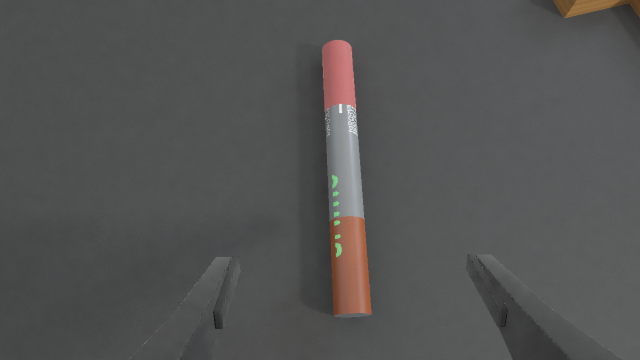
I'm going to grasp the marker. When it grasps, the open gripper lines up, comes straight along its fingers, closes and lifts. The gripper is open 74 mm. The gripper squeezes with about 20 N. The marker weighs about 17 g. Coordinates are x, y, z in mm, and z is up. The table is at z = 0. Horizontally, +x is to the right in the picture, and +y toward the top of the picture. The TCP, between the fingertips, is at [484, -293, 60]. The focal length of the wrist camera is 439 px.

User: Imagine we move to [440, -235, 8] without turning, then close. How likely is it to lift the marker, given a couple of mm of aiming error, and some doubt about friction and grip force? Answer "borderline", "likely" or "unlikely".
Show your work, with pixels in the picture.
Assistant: Open fingertips: [176, 166] and [328, 165]
Their height above the table: 8 mm
Way in: a finger hits the marker at [342, 179].
Answer: unlikely

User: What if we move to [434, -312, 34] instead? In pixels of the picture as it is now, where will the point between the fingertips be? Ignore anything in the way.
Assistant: [212, 327]

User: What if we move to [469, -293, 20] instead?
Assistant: [311, 283]

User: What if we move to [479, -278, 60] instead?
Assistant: [336, 217]
